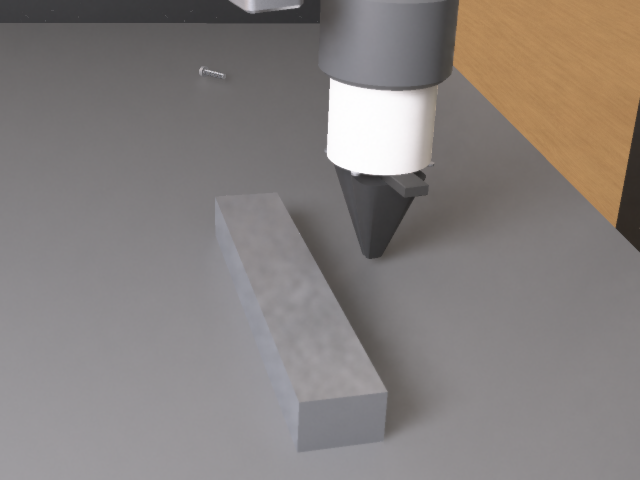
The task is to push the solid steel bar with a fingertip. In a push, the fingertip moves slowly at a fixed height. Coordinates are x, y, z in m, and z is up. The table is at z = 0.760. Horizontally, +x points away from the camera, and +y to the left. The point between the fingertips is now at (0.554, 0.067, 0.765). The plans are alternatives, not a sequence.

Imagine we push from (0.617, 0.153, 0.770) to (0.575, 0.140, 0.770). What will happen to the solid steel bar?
It slides along with almost no turn.

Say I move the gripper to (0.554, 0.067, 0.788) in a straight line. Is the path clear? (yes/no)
yes

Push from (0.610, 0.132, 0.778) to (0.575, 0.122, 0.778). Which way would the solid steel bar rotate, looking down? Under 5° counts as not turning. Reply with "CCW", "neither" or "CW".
neither

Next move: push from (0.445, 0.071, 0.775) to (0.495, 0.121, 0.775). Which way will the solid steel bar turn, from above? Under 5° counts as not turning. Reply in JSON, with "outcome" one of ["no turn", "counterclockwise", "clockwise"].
{"outcome": "clockwise"}

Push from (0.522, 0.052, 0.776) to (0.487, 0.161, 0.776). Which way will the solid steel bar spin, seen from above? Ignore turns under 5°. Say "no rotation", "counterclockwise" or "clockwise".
counterclockwise

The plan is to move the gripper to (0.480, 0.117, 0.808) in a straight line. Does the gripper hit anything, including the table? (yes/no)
no

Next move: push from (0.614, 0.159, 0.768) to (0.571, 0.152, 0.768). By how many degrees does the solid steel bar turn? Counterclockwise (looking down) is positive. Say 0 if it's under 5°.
0

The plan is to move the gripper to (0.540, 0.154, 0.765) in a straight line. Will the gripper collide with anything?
Yes.

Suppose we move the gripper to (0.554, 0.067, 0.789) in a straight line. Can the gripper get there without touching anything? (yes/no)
yes

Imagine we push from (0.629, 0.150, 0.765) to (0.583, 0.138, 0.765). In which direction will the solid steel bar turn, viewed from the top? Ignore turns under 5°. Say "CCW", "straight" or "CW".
straight
